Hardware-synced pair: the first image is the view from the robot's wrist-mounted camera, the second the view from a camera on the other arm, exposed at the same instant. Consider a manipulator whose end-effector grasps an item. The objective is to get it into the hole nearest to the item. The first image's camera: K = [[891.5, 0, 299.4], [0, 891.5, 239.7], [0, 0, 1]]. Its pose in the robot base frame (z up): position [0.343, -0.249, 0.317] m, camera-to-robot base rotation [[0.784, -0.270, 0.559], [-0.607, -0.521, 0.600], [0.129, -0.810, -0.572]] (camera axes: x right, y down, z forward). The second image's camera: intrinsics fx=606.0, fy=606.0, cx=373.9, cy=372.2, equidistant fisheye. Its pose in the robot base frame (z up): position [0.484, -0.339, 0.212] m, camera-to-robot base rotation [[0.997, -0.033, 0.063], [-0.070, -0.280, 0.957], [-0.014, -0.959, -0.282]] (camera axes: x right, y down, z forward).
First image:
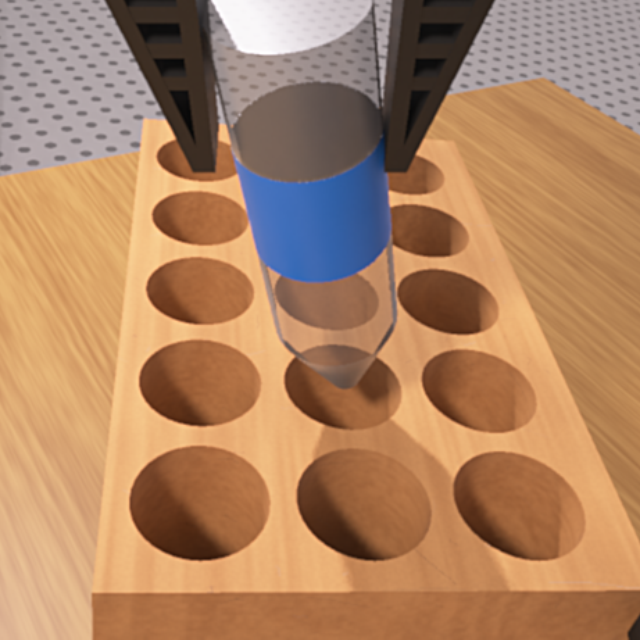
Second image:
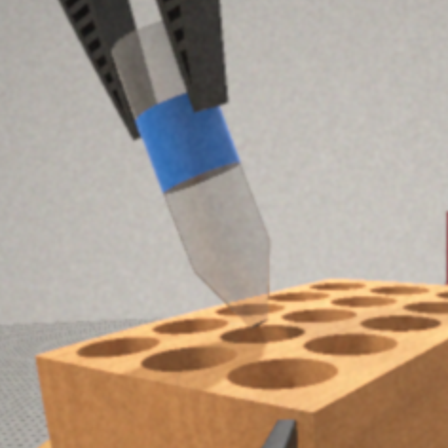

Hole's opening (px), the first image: (343, 384)
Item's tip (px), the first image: (345, 377)
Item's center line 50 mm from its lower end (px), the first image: (322, 231)
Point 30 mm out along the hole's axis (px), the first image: (364, 286)
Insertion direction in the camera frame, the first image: [-0.13, 0.81, 0.57]
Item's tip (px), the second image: (259, 323)
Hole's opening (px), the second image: (262, 333)
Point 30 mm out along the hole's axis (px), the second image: (257, 241)
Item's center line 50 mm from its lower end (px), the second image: (202, 179)
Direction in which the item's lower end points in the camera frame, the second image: [0.33, 0.90, 0.29]
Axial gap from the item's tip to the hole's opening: 3.5 mm
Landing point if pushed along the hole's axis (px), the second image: (259, 334)
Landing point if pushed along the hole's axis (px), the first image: (343, 388)
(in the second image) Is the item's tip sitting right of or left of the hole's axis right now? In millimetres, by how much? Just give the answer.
Left, 0.8 mm
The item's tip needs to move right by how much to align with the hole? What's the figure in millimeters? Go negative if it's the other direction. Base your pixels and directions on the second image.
0.8
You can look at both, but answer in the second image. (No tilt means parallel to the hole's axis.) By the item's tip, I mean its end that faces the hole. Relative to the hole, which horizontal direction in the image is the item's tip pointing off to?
Right
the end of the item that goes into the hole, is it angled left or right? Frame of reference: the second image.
right
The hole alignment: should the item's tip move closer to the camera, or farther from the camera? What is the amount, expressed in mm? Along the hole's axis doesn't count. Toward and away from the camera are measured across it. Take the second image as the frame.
Farther, 0.7 mm
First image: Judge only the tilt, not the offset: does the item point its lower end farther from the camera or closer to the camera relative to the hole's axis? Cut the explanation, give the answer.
Farther
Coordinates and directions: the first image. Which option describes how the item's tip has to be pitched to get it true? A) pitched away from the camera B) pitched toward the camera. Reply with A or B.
B
